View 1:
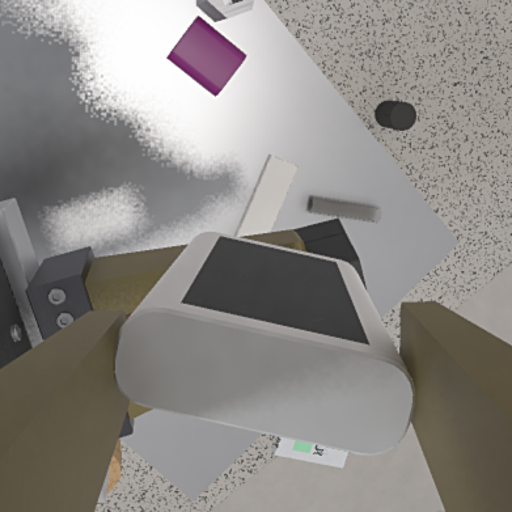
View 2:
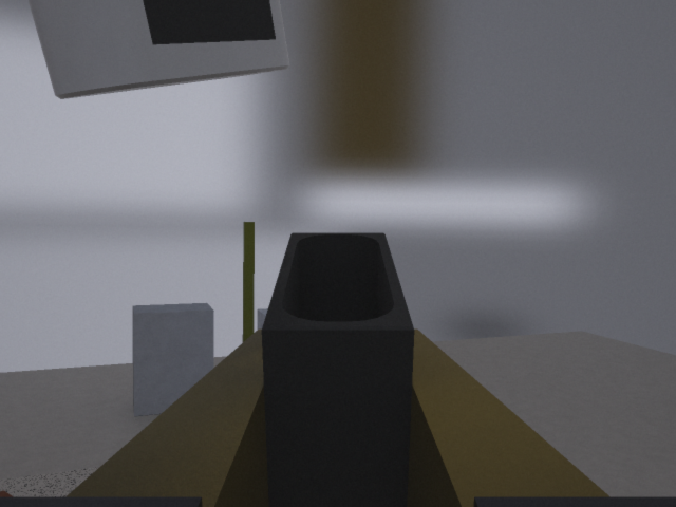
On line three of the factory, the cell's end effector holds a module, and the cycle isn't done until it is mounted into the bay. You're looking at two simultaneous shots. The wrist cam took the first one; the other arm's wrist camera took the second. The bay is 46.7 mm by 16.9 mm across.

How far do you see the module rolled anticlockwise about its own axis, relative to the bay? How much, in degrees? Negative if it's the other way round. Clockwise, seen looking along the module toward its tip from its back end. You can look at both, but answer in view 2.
-27
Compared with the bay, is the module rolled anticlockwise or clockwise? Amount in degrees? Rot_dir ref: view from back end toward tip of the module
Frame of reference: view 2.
clockwise, 27°
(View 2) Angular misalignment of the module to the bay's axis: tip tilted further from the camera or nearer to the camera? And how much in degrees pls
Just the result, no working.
0°
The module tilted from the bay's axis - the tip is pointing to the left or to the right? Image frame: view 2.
right
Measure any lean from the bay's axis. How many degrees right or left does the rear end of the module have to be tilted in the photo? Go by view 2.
8° right.
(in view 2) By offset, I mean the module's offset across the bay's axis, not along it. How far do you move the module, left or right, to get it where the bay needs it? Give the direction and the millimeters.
23.5 mm right
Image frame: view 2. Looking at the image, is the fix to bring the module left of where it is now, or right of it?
The fix is to bring it right.
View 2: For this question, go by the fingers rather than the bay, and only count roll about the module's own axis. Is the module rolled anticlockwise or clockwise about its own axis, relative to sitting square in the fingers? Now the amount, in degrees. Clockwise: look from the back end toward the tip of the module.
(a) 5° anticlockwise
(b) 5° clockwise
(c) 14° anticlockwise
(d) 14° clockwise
d
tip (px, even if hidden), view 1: [271, 274]
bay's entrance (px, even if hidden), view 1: [287, 310]
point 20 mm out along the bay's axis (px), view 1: [291, 337]
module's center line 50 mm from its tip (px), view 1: [267, 329]
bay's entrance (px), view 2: [337, 268]
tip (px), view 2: [191, 81]
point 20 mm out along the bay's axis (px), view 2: [337, 155]
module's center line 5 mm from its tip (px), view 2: [184, 49]
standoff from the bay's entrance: 31.8 mm
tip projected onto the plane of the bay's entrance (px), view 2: [204, 268]
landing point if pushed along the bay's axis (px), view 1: [267, 239]
